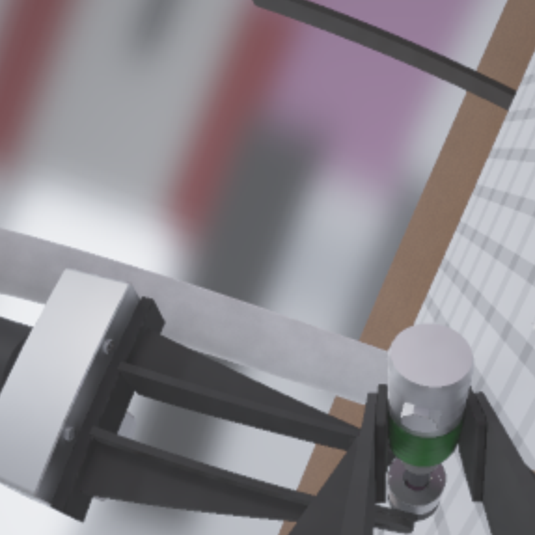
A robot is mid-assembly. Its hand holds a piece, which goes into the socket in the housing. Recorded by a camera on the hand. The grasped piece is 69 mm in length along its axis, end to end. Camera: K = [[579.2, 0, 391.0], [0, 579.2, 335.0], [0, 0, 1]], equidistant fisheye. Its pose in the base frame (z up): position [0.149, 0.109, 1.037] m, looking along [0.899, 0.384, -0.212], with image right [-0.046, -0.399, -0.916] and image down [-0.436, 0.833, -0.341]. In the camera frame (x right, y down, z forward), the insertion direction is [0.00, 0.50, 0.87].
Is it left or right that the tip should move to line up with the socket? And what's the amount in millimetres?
0.3 mm left

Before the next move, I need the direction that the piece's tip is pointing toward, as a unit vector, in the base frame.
[0.51, 0.78, -0.37]

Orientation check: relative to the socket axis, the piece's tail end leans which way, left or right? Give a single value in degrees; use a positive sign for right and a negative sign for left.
-1

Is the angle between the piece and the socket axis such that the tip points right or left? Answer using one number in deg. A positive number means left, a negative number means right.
-1

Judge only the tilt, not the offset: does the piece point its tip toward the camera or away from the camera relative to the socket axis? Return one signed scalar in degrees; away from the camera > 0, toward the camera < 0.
-4

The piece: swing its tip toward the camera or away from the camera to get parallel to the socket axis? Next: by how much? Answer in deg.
4° away

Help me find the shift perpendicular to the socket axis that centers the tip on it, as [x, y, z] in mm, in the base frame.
[0.2, 0.0, 0.3]

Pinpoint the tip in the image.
(418, 475)

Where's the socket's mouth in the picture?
(416, 477)

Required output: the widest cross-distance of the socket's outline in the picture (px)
27

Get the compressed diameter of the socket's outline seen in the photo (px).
26

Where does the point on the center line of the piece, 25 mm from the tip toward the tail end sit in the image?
(421, 443)

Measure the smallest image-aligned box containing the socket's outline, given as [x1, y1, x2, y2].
[403, 464, 430, 490]

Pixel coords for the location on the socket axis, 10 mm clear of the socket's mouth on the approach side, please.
(418, 468)

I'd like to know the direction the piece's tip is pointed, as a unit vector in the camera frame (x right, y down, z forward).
[0.00, 0.55, 0.84]

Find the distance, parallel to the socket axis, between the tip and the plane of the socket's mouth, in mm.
2.7 mm

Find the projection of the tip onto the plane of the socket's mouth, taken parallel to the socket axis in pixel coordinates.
(417, 478)
